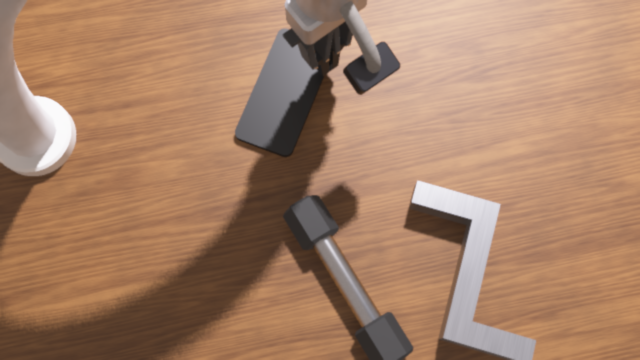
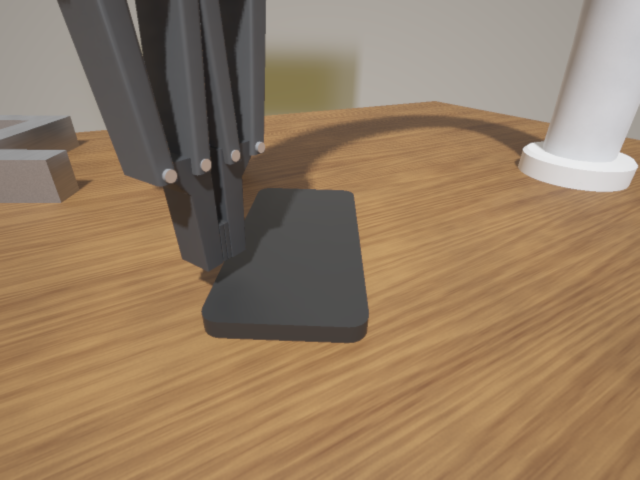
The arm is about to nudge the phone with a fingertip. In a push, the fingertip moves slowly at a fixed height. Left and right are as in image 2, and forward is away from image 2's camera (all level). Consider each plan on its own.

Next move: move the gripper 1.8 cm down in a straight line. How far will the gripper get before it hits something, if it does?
About 1.3 cm

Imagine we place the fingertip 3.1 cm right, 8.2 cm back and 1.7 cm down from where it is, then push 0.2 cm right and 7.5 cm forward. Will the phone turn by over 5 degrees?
No

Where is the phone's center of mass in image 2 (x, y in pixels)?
[298, 242]
